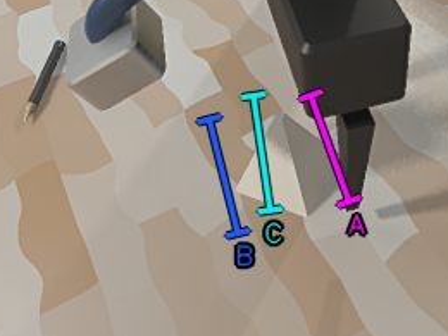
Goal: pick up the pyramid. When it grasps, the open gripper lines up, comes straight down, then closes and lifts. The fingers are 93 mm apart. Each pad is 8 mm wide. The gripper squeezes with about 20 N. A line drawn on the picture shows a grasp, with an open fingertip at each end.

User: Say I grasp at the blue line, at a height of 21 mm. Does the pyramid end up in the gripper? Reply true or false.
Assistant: false
